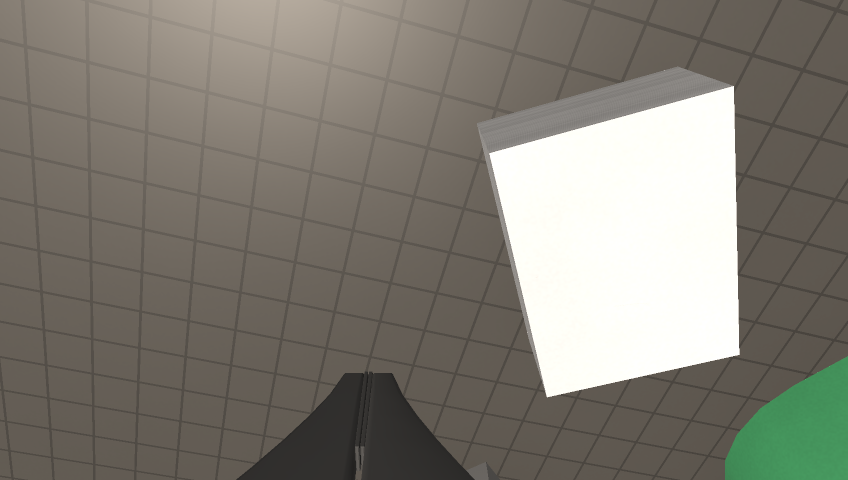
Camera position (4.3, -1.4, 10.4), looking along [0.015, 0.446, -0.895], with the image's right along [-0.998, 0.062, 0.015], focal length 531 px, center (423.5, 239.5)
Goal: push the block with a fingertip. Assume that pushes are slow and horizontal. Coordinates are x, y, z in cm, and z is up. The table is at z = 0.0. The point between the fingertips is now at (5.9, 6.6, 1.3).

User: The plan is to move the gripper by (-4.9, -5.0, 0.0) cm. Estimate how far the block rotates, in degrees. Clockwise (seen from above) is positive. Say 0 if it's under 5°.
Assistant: 42

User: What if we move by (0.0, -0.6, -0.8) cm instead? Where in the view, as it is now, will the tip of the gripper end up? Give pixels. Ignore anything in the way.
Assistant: (369, 339)

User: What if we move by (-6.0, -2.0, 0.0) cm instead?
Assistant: (655, 287)

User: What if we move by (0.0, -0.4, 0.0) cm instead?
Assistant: (366, 366)
